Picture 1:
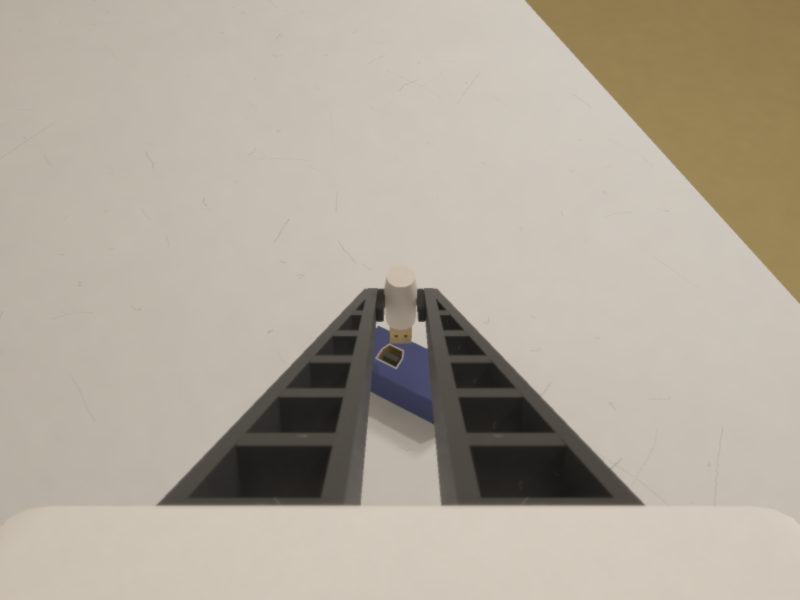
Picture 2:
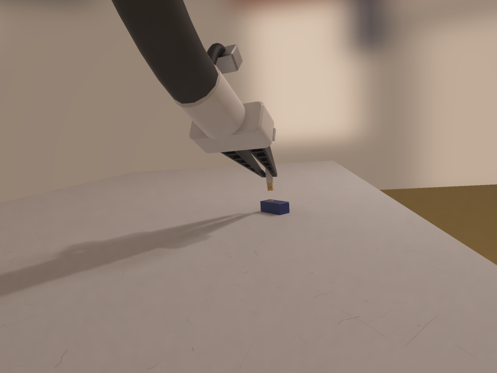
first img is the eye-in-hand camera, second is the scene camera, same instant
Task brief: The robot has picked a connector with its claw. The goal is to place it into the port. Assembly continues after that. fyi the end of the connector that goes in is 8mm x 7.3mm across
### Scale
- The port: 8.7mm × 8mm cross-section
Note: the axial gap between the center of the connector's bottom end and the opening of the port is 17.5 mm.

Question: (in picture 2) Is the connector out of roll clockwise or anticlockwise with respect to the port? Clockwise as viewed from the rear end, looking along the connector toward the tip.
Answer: anticlockwise

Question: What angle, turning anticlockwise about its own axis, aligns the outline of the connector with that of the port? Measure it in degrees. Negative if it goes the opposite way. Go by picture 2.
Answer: -29

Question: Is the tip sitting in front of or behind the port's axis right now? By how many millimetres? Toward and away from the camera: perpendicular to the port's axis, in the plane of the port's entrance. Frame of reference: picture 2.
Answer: in front, 3 mm

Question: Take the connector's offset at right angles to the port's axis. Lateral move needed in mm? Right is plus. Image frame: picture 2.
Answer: -2 mm

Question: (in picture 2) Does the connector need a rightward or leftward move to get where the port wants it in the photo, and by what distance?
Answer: Leftward, 2 mm

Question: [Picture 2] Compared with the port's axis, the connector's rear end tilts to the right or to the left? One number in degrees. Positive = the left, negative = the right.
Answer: 3

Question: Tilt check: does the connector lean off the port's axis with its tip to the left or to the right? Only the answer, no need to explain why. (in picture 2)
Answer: right
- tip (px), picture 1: [400, 335]
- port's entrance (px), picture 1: [391, 355]
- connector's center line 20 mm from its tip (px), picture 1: [400, 306]
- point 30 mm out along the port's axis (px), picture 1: [393, 311]
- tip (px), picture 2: [270, 190]
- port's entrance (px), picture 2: [270, 200]
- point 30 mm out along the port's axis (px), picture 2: [268, 182]
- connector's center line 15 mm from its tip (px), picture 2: [269, 180]
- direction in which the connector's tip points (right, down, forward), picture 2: [0.12, 0.98, 0.17]
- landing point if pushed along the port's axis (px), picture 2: [271, 201]
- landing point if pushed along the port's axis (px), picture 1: [399, 359]
